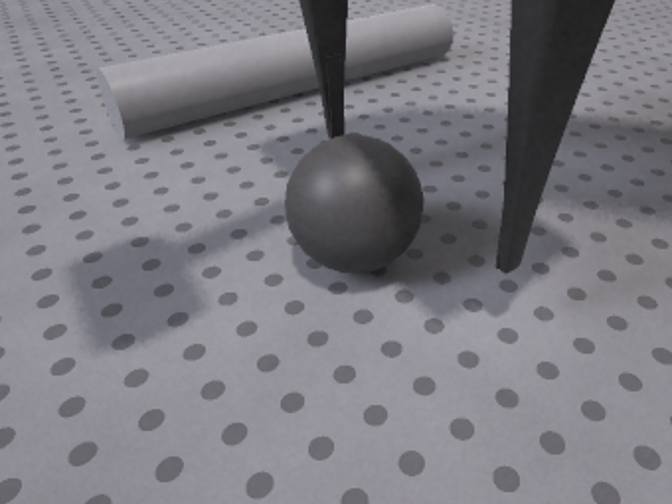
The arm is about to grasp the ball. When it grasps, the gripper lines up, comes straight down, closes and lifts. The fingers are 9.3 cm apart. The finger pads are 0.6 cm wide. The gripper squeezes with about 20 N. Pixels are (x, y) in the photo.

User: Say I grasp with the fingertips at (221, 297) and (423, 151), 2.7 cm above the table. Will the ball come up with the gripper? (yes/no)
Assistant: yes
